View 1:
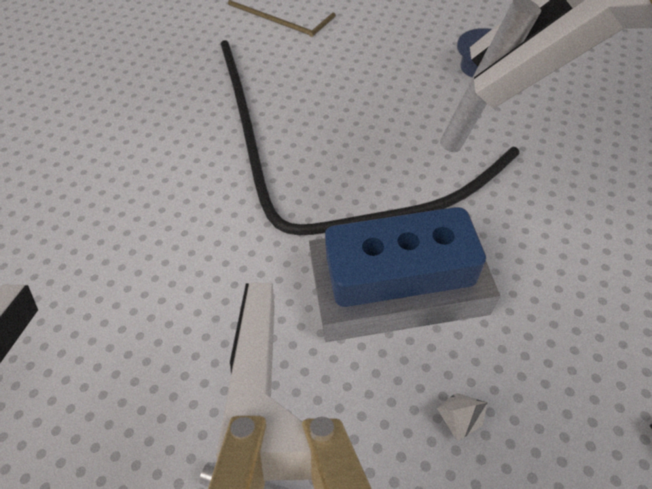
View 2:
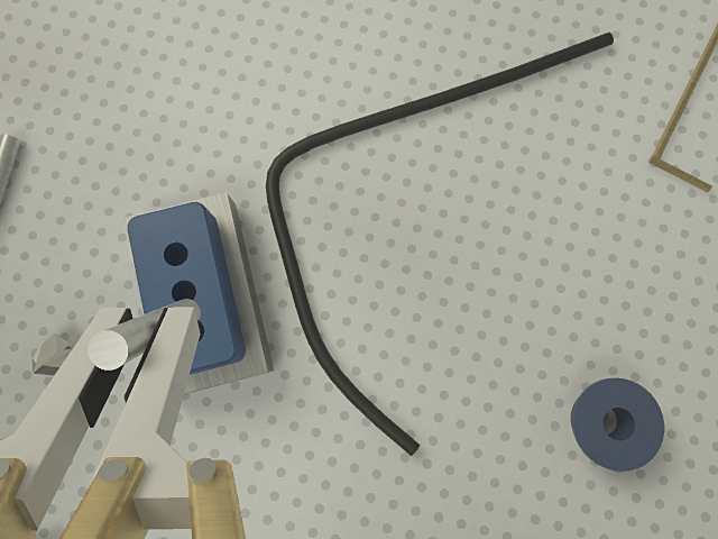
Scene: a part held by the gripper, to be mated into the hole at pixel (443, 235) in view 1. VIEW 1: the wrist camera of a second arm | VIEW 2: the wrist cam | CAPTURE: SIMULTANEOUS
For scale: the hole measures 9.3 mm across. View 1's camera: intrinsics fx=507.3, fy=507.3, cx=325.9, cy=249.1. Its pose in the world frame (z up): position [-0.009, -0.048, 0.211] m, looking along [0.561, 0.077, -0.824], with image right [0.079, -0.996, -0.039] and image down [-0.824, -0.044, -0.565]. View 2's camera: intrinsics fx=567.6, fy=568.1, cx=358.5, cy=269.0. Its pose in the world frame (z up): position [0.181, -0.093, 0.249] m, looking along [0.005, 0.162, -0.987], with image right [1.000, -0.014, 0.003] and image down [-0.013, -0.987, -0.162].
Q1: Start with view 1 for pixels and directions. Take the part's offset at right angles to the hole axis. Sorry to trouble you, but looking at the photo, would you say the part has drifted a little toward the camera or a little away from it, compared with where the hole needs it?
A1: away
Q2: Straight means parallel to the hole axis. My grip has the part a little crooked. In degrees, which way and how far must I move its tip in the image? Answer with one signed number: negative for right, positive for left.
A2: -12.9°
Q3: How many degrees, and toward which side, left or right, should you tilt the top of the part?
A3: 12.9 degrees, left
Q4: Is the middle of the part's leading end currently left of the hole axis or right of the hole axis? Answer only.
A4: Left
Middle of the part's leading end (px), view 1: [450, 143]
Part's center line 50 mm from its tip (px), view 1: [519, 19]
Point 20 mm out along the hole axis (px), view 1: [451, 205]
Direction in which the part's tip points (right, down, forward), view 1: [-0.19, 0.54, 0.82]
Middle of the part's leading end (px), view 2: [186, 312]
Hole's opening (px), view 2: [192, 331]
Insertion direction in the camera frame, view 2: [0.00, 0.16, 0.99]
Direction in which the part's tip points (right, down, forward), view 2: [0.00, -0.07, 1.00]
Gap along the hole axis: 42 mm
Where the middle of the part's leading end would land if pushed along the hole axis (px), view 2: [220, 322]
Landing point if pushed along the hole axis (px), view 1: [434, 215]
